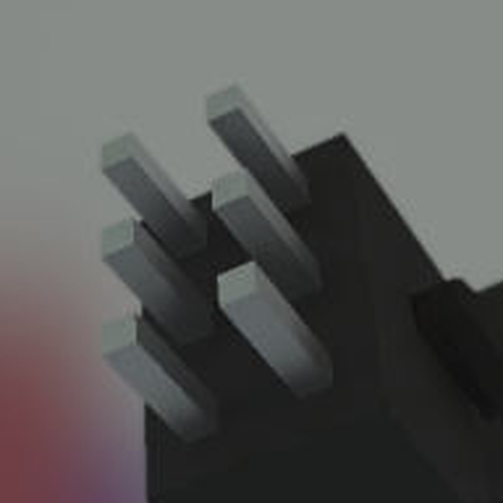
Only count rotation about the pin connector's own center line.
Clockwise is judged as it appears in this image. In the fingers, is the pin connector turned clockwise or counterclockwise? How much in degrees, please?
Clockwise, 3.6°
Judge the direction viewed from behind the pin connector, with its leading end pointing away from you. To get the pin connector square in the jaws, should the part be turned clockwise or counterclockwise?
Clockwise
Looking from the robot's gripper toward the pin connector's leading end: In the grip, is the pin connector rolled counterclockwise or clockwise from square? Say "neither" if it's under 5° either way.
neither
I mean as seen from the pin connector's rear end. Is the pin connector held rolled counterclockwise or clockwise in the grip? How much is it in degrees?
Counterclockwise, 3.6°
